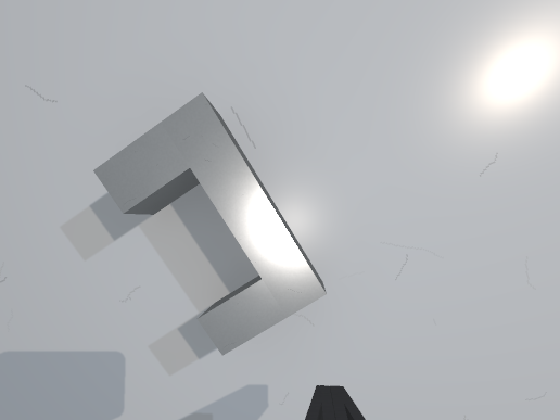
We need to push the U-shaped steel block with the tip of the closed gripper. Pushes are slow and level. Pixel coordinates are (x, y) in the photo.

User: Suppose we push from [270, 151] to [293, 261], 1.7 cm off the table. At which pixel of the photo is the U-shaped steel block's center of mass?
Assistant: [231, 226]

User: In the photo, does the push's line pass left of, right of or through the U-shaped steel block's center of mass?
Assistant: Right of it

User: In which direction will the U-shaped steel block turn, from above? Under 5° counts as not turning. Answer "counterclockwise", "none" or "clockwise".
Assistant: clockwise
